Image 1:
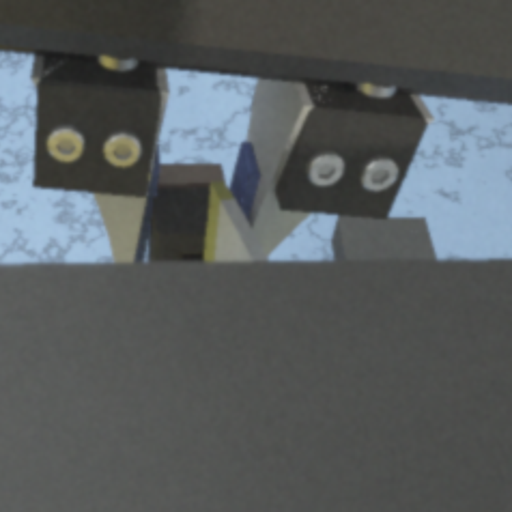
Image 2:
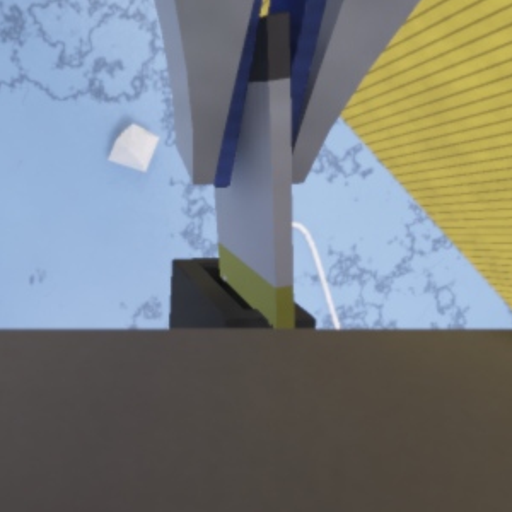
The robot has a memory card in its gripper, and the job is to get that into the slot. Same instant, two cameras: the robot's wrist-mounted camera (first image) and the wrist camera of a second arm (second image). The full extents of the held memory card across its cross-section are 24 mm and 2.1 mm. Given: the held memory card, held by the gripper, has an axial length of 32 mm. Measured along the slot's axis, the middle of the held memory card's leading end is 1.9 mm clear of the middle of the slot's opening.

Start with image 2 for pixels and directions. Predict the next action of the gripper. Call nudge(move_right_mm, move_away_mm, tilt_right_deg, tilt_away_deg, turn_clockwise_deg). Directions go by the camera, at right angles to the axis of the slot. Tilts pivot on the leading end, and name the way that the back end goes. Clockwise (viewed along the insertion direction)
nudge(-2.9, 15.0, 8, 3, 0)
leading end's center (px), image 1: (210, 250)
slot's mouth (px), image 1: (190, 318)
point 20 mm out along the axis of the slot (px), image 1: (201, 401)
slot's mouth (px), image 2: (233, 282)
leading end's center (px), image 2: (252, 299)
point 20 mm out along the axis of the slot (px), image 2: (245, 147)
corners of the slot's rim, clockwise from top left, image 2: (201, 263), (222, 262), (273, 307), (247, 308)
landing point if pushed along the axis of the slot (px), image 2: (251, 313)
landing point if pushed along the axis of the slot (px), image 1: (209, 243)
